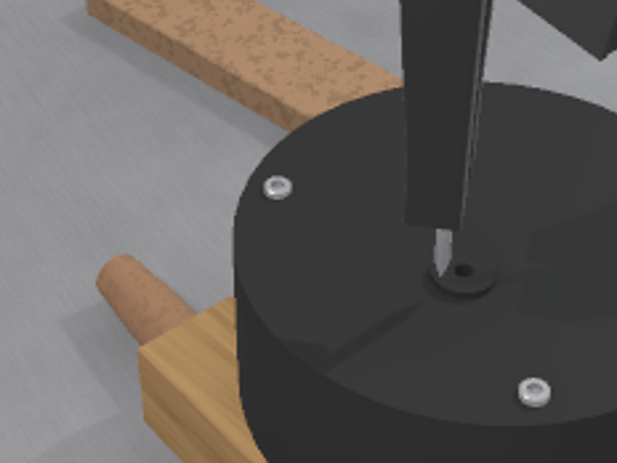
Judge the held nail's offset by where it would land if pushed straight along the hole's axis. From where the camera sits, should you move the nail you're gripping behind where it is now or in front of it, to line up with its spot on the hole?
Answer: Behind
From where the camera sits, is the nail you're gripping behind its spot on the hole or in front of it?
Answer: In front
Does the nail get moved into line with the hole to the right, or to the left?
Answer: right
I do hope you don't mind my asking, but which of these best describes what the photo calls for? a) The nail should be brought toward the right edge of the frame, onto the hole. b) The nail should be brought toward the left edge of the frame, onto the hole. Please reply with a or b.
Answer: a
